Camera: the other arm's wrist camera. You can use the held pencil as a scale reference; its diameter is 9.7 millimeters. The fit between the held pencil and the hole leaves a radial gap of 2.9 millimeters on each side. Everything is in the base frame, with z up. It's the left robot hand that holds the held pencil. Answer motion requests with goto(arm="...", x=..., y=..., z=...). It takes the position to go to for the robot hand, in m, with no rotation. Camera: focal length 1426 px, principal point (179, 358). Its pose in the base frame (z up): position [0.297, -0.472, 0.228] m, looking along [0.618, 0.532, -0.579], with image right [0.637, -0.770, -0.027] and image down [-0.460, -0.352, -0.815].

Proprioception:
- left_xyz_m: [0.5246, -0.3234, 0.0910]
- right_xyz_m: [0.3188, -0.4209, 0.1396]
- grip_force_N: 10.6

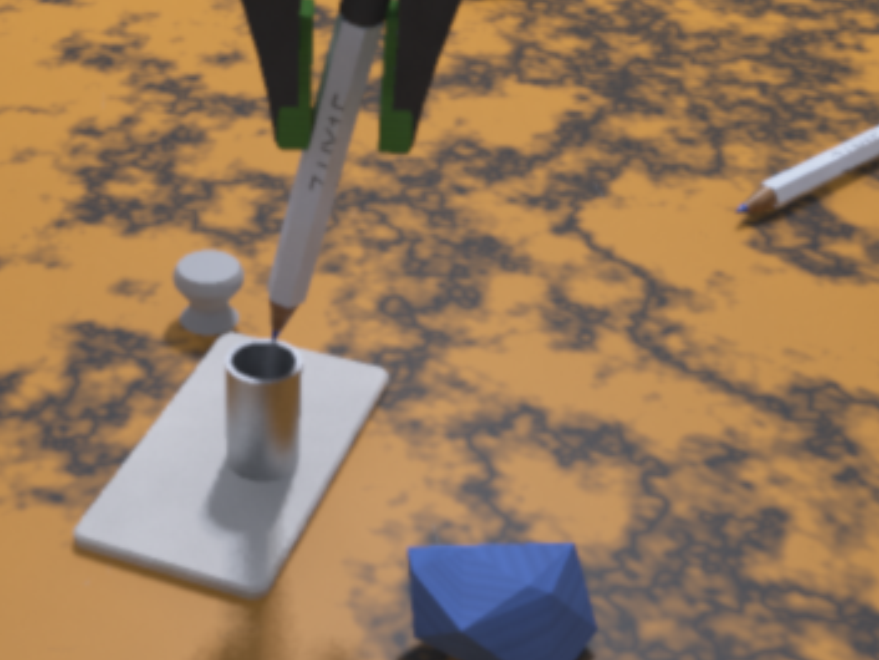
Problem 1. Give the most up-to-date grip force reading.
10.6 N
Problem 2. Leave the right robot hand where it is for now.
goto(arm="right", x=0.3188, y=-0.4209, z=0.1396)
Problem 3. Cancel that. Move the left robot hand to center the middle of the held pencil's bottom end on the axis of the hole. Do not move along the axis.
goto(arm="left", x=0.5164, y=-0.3265, z=0.0910)
